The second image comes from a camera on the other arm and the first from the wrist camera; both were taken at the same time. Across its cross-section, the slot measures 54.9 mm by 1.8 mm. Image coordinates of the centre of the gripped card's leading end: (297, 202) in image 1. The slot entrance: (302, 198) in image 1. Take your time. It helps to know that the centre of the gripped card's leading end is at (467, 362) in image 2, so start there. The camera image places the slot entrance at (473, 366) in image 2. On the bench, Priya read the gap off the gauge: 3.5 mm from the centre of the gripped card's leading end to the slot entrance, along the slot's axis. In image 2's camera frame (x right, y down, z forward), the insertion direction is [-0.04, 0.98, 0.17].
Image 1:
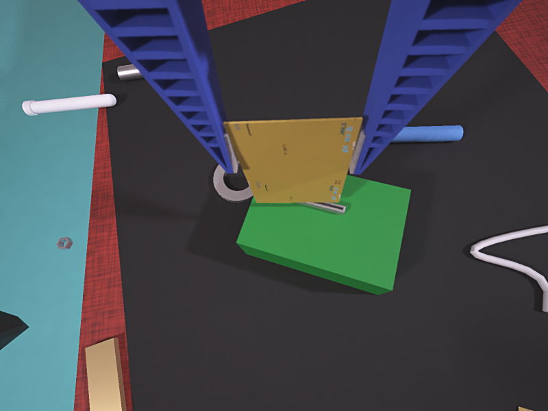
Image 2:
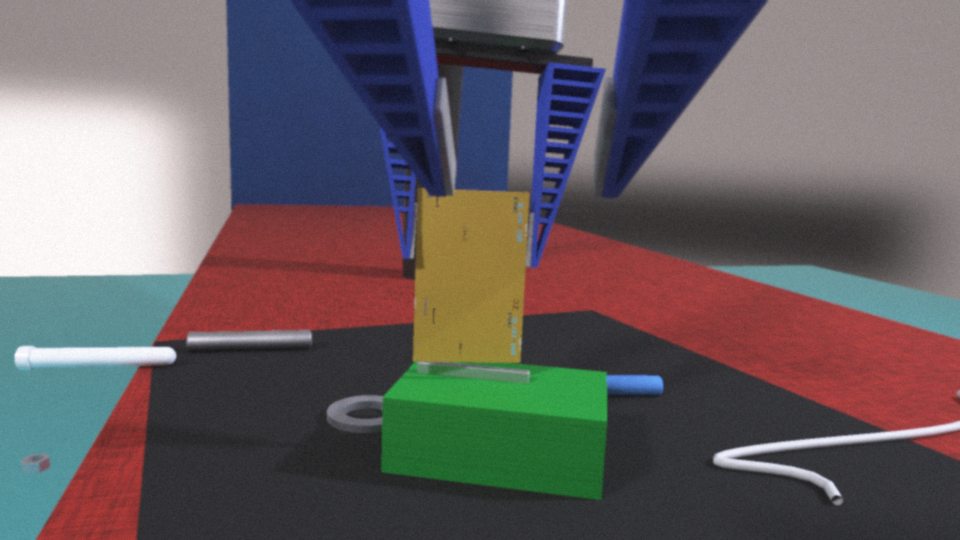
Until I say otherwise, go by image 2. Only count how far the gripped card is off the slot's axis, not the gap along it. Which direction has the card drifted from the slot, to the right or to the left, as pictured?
It has drifted to the left.

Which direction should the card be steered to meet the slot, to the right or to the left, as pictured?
It should be steered to the right.

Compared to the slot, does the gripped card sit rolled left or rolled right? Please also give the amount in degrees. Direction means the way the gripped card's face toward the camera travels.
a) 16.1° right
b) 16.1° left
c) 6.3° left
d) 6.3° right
a

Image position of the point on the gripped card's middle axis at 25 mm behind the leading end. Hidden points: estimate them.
(468, 313)

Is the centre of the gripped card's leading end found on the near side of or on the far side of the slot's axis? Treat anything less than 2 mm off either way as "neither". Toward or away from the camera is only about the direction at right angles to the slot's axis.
Near side

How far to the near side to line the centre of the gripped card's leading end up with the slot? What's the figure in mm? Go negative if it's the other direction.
-4.4

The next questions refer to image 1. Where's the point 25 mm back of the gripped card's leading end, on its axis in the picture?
(295, 186)

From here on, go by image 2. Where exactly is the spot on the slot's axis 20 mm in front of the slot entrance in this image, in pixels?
(474, 328)

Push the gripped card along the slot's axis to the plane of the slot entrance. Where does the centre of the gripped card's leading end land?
(466, 368)

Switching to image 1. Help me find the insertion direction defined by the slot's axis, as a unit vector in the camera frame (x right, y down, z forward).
[0.10, 0.36, 0.93]

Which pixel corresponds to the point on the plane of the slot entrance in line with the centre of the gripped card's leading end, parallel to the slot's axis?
(297, 203)

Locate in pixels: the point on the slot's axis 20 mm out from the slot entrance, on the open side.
(302, 185)

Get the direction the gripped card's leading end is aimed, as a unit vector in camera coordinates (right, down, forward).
[0.10, 0.36, 0.93]

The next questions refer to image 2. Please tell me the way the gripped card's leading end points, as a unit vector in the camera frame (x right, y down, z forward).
[-0.04, 0.98, 0.18]

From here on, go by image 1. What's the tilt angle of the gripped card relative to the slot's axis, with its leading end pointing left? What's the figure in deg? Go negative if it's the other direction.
0.1
